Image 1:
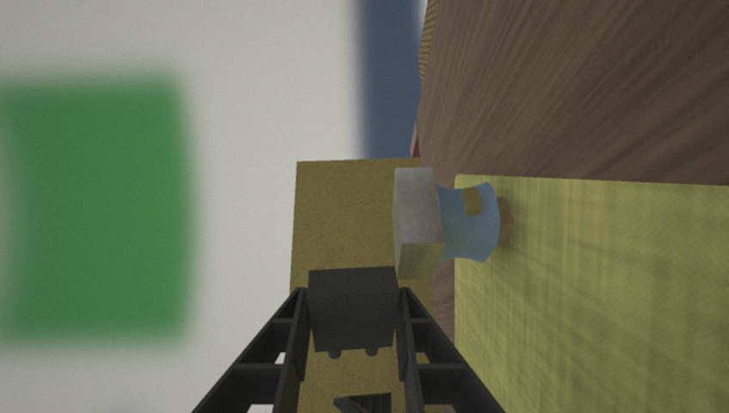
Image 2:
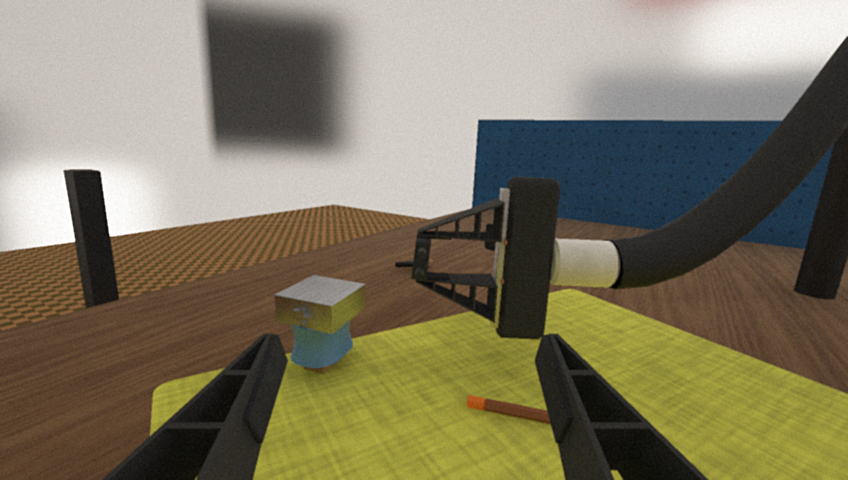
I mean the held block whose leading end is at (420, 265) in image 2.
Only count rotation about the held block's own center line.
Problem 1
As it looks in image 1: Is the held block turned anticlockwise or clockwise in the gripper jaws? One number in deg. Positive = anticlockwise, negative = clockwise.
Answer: 5
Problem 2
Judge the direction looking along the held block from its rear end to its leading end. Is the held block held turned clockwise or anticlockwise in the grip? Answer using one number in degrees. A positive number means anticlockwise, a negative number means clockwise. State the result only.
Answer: 5
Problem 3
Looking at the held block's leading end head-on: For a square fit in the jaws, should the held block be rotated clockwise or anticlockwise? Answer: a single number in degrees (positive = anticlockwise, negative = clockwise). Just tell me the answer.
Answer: 5
